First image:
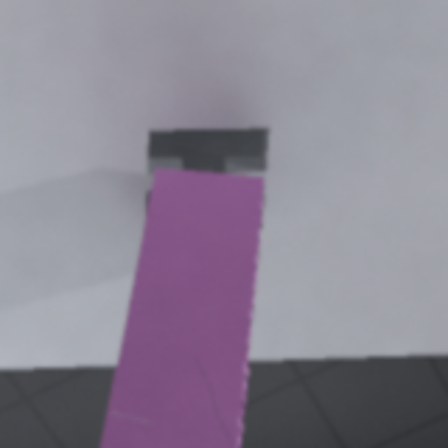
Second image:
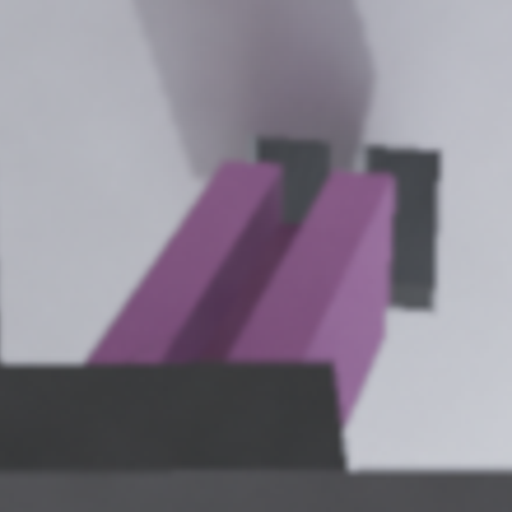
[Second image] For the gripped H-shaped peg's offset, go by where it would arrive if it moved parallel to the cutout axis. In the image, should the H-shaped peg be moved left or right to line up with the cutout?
Right
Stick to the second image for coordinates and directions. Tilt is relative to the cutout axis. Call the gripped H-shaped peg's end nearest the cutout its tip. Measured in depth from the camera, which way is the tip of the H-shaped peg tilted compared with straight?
Away from the camera
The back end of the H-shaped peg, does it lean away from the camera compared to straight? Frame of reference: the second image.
No
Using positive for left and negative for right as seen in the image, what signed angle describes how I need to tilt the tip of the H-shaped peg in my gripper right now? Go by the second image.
6°
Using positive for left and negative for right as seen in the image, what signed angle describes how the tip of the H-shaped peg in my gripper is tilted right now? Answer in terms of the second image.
-6°
